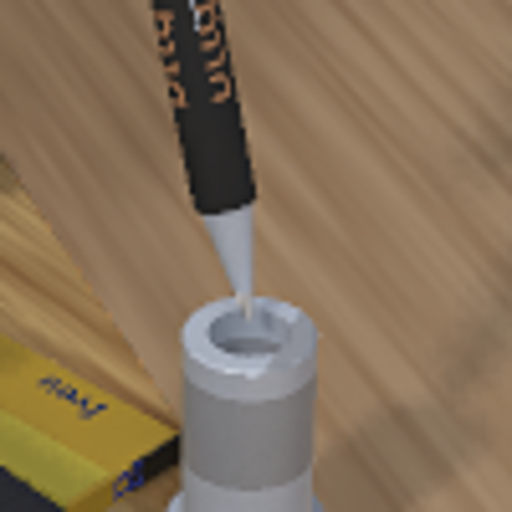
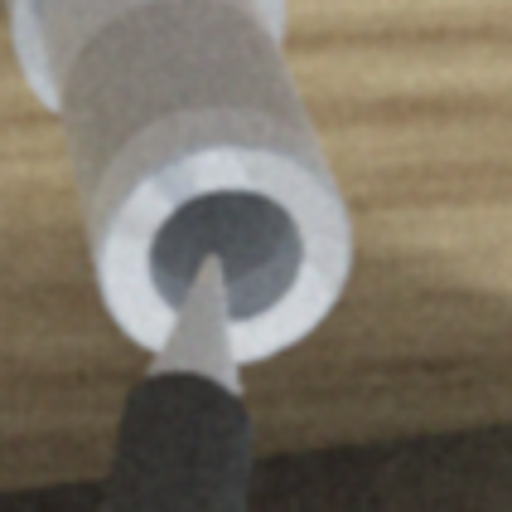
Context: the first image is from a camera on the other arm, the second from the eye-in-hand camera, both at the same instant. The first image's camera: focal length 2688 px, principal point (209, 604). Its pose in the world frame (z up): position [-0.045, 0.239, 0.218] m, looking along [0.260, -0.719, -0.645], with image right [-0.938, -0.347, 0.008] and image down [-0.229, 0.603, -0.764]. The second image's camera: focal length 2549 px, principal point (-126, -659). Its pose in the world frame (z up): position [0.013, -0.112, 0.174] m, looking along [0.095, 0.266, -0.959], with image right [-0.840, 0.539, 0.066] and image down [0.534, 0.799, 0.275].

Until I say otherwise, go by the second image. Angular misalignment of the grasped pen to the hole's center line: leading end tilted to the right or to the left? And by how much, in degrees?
16 degrees right

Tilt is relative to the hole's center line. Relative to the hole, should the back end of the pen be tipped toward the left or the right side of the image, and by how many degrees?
Toward the right side, 16 degrees

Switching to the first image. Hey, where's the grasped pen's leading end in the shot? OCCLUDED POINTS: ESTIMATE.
(249, 318)

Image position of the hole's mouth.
(250, 332)

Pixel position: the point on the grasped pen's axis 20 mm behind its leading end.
(216, 160)

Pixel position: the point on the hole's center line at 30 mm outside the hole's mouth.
(254, 109)

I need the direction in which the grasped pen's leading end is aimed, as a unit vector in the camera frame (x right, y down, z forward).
[0.19, 0.87, 0.46]

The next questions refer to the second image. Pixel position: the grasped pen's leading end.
(212, 260)

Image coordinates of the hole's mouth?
(225, 257)

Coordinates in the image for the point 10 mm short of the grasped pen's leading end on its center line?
(196, 368)

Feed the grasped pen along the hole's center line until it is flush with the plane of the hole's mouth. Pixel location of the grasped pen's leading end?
(209, 249)

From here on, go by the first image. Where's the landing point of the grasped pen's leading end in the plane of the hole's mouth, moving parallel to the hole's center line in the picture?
(248, 326)
